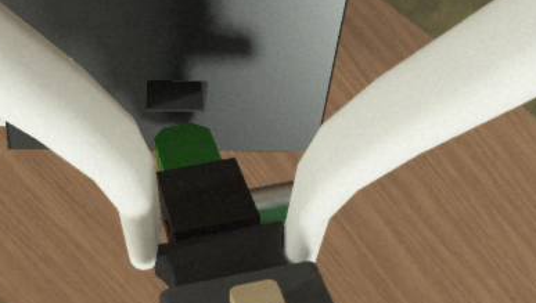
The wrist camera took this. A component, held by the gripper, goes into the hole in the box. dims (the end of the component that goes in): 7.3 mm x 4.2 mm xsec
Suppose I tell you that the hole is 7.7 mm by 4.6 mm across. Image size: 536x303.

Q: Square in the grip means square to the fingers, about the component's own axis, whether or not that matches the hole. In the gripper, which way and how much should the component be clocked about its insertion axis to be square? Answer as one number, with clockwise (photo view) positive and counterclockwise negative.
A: 5°
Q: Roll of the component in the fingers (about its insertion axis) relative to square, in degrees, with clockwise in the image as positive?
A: -5°
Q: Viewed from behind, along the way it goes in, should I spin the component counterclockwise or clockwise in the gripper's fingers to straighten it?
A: clockwise
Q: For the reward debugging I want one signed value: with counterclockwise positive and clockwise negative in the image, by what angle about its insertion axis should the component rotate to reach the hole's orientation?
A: -7°
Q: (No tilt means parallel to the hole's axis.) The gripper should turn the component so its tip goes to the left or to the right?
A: So the tip goes to the right.
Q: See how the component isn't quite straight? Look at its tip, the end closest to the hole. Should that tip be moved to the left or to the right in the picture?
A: Right
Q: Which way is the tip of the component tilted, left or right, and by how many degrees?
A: Left, 9 degrees
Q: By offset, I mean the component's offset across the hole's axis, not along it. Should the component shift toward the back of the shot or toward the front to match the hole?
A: Toward the front
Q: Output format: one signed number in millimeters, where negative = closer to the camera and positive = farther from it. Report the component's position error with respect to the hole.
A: 4.6
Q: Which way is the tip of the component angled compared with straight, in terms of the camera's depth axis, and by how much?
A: Away from the camera, 4°
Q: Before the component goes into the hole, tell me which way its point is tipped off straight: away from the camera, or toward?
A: Away
